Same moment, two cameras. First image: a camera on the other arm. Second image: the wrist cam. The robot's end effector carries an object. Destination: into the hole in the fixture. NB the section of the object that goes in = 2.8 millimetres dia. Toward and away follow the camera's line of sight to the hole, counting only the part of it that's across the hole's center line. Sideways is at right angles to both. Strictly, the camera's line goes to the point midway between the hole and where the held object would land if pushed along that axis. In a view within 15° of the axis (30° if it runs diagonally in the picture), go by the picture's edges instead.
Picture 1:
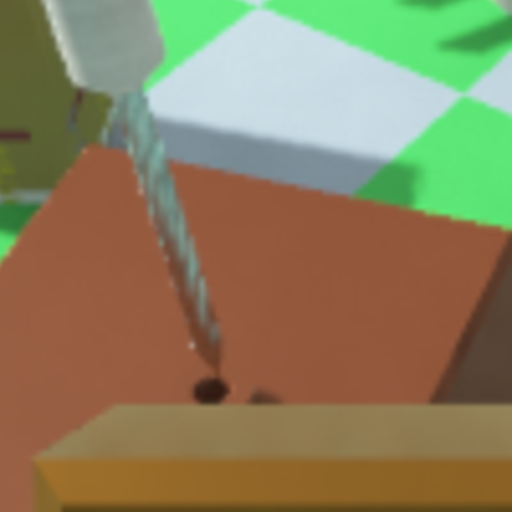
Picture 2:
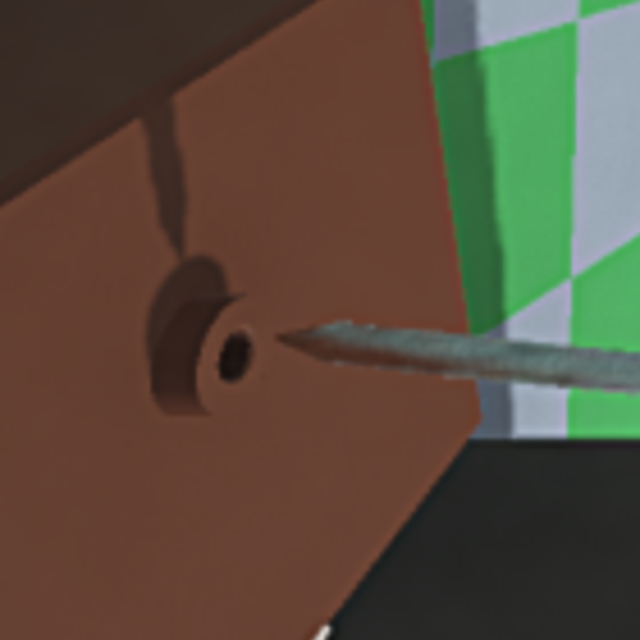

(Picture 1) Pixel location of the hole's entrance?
(211, 390)
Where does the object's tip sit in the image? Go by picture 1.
(218, 374)
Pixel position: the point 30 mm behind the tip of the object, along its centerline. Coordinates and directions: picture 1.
(138, 126)
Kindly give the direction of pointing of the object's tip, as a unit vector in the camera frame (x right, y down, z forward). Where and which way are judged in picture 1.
[0.13, 0.78, 0.61]
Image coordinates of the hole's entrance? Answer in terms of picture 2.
(237, 354)
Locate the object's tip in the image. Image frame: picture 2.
(276, 337)
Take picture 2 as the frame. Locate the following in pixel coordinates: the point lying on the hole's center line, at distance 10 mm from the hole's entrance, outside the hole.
(373, 354)
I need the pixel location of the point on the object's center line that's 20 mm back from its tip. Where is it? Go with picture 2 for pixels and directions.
(546, 364)
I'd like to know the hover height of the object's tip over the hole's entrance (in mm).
2.9 mm
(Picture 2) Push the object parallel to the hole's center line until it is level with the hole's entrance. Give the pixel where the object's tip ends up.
(236, 337)
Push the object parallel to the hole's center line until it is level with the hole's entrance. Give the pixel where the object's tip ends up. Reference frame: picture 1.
(223, 395)
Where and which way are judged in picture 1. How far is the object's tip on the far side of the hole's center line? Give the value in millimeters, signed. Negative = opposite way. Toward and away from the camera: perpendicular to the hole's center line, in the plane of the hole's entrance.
-0.9
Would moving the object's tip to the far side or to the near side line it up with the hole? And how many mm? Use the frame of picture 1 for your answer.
far side, 0.9 mm
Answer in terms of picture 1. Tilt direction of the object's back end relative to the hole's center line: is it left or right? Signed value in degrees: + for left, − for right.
4
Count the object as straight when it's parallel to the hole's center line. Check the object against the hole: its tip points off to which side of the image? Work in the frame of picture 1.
Right
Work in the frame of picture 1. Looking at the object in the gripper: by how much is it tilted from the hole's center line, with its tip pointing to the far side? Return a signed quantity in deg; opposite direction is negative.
-4
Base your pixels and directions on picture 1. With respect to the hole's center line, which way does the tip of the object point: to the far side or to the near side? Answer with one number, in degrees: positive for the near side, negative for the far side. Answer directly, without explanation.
4
